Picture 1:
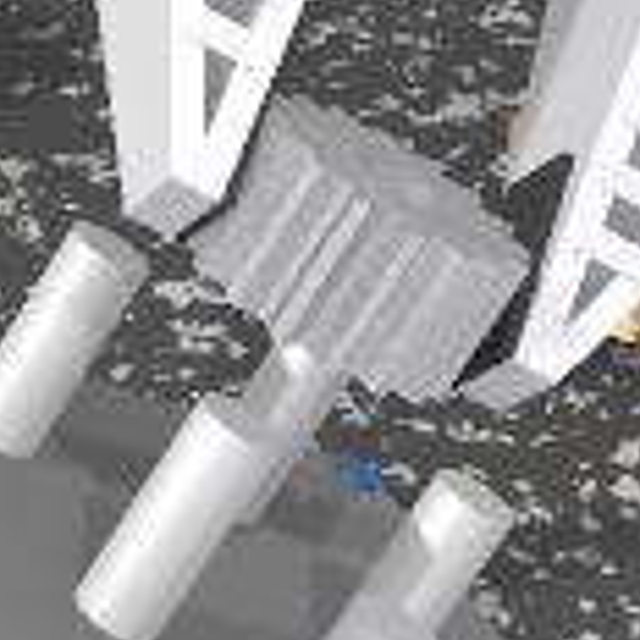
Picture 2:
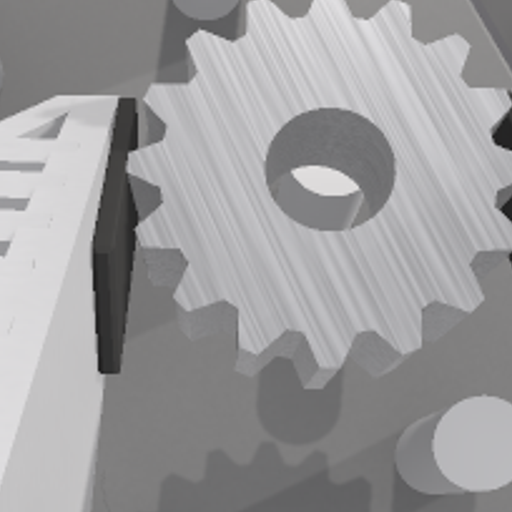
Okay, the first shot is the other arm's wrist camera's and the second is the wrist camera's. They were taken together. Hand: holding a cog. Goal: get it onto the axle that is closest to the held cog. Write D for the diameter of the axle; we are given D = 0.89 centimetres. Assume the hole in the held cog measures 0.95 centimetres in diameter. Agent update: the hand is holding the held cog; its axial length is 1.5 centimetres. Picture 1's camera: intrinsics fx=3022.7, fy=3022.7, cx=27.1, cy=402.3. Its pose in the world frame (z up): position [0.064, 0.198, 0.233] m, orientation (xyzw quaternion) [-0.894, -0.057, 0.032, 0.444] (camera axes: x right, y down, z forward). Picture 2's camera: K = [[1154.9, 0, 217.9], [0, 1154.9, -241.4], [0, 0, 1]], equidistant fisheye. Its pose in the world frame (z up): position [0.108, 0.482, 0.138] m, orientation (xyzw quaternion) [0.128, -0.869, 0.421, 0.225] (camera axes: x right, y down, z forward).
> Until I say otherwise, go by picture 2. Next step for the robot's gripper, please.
Move the cog 9 mm farther from the camera. Then guide it straight on.
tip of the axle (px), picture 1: (243, 421)
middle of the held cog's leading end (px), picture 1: (313, 311)
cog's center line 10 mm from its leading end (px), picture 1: (370, 226)
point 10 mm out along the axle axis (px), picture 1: (300, 335)
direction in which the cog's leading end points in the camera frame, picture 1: [-0.50, 0.79, 0.35]
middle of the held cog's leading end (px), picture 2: (314, 218)
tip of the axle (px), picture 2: (333, 151)
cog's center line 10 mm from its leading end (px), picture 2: (324, 187)
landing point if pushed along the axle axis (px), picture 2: (306, 244)
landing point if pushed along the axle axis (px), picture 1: (258, 394)
